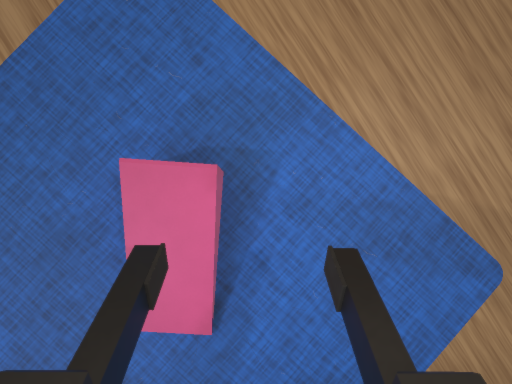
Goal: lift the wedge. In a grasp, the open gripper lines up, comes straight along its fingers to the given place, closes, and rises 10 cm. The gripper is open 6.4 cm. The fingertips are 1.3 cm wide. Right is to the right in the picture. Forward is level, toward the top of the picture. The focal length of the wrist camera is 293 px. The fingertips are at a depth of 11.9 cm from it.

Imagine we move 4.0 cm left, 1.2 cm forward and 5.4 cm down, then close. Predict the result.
It's held firmly, and lifts cleanly.

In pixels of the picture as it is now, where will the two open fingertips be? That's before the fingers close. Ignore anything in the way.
(123, 216) and (233, 218)

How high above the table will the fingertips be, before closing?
1.1 cm

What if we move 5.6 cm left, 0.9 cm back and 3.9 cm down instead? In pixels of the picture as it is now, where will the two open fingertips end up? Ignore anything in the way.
(81, 258) and (202, 260)

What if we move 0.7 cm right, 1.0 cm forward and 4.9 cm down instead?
(204, 222) and (315, 224)
